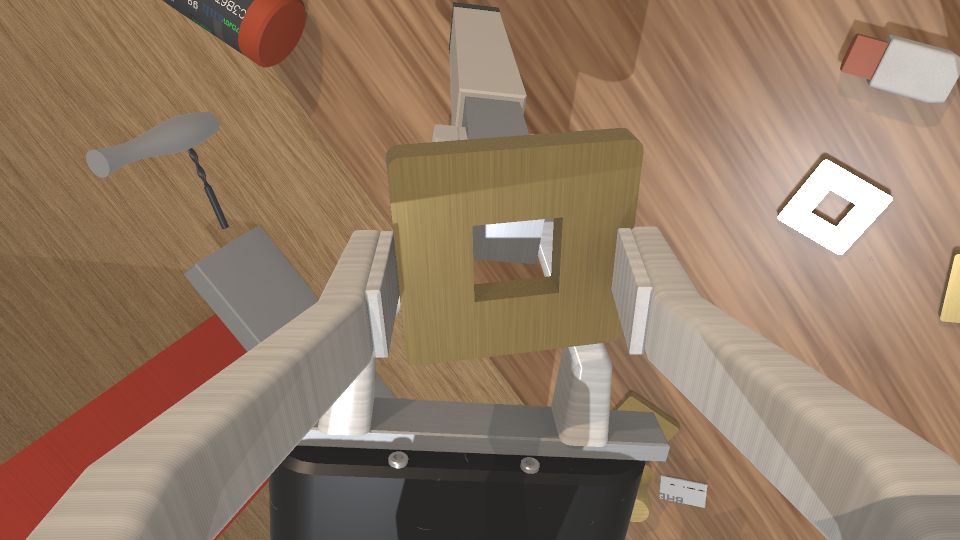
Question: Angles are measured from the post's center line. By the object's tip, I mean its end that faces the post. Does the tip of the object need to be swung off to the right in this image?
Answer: Yes.
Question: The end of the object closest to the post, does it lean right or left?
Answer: It leans left.
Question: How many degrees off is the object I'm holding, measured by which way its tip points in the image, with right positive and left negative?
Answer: -7°
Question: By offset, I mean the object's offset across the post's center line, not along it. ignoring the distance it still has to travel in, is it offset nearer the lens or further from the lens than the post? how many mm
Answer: nearer the lens, 1.1 mm
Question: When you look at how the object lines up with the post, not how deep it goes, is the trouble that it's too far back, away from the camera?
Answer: No
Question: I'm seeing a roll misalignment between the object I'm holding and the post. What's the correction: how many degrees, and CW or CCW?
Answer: 8° CW
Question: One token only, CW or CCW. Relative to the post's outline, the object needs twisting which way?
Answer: CW
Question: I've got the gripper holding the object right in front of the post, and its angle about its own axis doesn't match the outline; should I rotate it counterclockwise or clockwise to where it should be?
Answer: Rotate it 8° clockwise.
